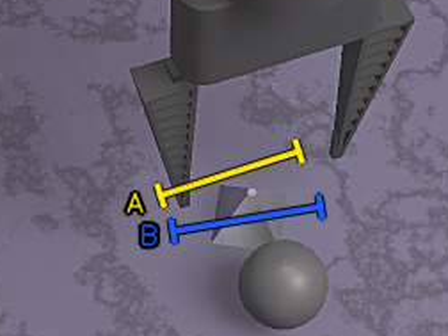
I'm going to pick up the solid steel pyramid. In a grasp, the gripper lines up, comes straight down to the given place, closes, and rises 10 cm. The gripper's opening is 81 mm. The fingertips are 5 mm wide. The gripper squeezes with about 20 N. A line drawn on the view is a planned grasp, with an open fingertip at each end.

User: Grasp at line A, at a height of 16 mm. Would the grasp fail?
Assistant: Yes.
